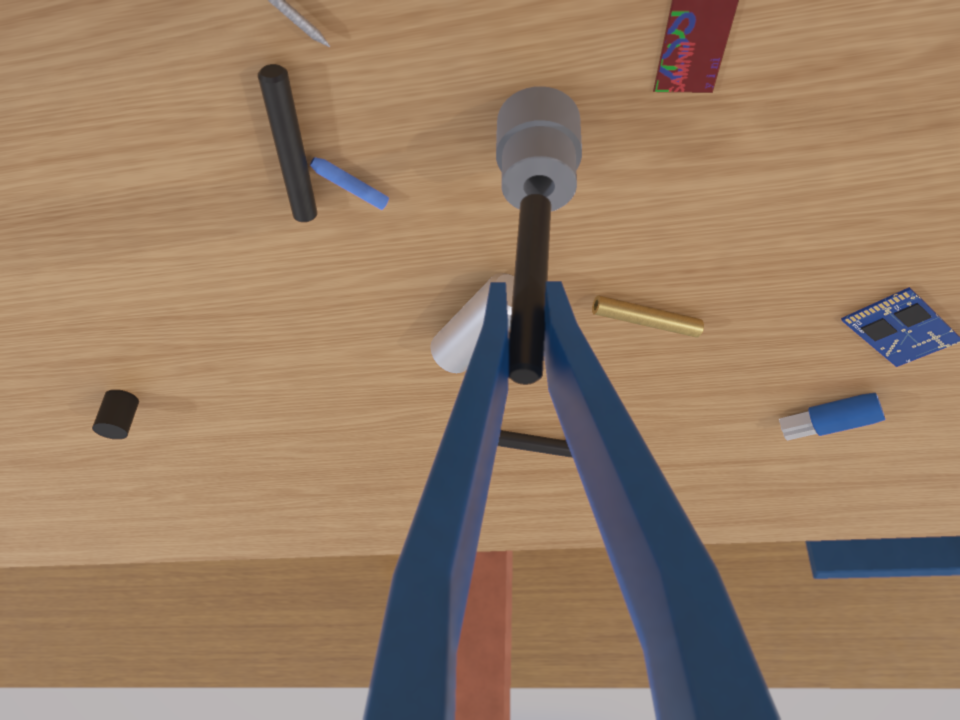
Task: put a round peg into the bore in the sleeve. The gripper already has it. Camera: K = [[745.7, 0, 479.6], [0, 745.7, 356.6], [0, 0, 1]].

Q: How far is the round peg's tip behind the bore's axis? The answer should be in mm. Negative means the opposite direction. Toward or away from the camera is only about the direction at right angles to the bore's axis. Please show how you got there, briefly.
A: Leading end at (535, 202), bore at (539, 186)
Gap along the axis ≈ 10.0 mm
Pushed straight in, it lands at (535, 179)
Its miss has a component of 8.0 px toward the viewer
Scale that way ≈ 2.55 px/mm
Offset = 8.0 / 2.55 = 3.1 mm
Final answer: -3.1
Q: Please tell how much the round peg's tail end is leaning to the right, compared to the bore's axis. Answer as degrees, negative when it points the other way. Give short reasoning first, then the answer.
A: Leading end at (535, 202)
50 mm back along its center line: (526, 343)
If it were straight, that would be at (536, 343)
The difference has a component of 10.1 px to the left
At about 3.99 px/mm, that's 10.1 / 3.99 = 2.5 mm
Its tail end leans asin(2.5 / 50) = 3° that way, so its leading end points to the right
Final answer: -3
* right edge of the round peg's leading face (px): (547, 202)
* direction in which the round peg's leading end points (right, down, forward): [0.09, -0.82, 0.56]
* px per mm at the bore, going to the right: 3.3
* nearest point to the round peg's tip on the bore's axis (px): (539, 210)
